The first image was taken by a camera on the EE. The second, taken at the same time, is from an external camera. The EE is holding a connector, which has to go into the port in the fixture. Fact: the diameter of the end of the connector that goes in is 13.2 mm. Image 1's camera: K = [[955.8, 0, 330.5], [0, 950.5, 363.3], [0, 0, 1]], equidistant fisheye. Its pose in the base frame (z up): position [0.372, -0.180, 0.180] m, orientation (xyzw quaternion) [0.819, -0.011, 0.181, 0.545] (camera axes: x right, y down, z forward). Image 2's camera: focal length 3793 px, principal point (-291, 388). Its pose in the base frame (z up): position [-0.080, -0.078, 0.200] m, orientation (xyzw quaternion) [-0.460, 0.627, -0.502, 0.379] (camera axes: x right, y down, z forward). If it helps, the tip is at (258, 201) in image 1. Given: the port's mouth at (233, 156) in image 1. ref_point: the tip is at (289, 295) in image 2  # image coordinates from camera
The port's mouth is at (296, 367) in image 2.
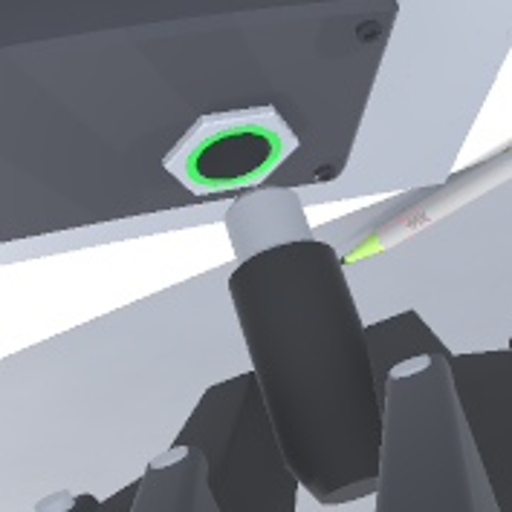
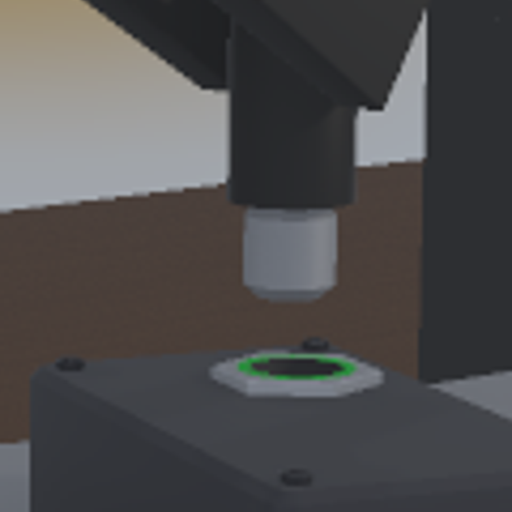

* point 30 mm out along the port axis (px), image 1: (283, 305)
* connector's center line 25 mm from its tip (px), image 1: (302, 330)
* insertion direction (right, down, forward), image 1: [-0.31, -0.89, 0.34]
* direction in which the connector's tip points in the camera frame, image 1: [-0.31, -0.89, 0.34]
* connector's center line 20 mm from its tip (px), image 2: (291, 158)
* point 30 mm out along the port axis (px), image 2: (300, 162)
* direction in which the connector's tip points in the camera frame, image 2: [0.01, 0.98, 0.21]
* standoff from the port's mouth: 10.4 mm
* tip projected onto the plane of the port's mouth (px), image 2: (287, 365)
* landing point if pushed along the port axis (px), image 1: (242, 153)
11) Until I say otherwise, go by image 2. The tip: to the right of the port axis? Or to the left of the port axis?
left
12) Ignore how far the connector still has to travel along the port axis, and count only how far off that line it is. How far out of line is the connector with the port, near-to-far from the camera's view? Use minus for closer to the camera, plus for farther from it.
+1.0 mm
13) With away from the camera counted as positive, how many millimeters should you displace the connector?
-1.0 mm
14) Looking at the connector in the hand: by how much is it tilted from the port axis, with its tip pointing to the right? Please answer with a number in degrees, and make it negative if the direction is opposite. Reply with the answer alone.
0.0
